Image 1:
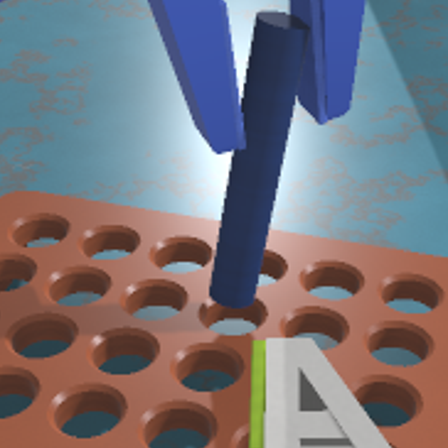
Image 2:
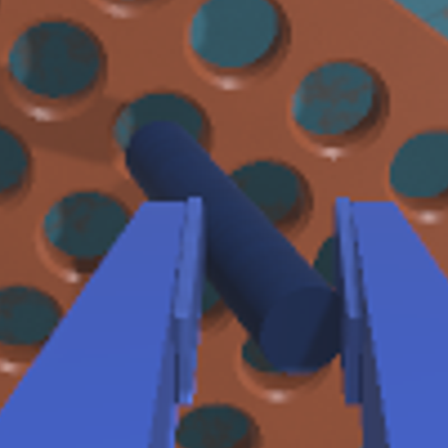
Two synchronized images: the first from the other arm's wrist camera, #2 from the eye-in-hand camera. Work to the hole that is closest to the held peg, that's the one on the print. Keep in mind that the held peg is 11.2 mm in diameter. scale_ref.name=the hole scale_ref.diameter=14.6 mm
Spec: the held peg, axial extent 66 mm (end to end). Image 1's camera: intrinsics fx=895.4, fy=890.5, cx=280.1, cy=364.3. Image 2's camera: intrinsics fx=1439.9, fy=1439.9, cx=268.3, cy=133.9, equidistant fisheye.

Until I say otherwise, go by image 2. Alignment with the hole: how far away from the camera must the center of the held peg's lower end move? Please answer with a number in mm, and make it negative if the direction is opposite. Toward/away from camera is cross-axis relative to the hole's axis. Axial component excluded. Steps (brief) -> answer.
Image 2: leading end at [159, 154], hole at [159, 139]
Image 1: leading end at [231, 295], hole at [232, 313]
Let g be the gap along the axis, d the offset away from image 2's camera, and s the offset to the right in image 2
s ≈ -0.5 mm
In image 2 it looks 2.4 mm out along the axis: 0.35 g + 0.94 d = 2.4
In image 1 it looks 4.3 mm out along the axis: 0.78 g - 0.55 d + 0.3 s = 4.3
Solving: g = 5.9 mm, d = 0.3 mm
=> -0.3
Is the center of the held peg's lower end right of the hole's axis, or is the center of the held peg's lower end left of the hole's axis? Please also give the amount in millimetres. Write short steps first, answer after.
Leading end at [159, 154], hole at [159, 139]
Gap along the axis ≈ 5.9 mm
Pushed straight in, it lands at [157, 141]
Its miss has a component of 3.0 px left
Scale that way ≈ 6.27 px/mm
Offset = 3.0 / 6.27 = 0.5 mm
=> left, 0.5 mm
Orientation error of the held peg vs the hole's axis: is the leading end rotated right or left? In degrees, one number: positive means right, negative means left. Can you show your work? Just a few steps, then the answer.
Leading end at [159, 154]
50 mm back along its center line: [262, 279]
If it were straight, that would be at [186, 297]
The difference has a component of 78.4 px right
At about 8.05 px/mm, that's 78.4 / 8.05 = 9.7 mm
Its rear end leans asin(9.7 / 50) = 11° that way, so its leading end points left
=> -11
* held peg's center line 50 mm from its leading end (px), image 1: [269, 95]
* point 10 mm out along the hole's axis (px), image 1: [232, 280]
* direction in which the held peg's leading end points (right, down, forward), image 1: [-0.19, 0.80, 0.57]
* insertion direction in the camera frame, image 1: [-0.02, 0.75, 0.67]
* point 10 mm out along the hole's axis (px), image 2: [164, 161]
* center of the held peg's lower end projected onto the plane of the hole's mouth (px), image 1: [232, 314]
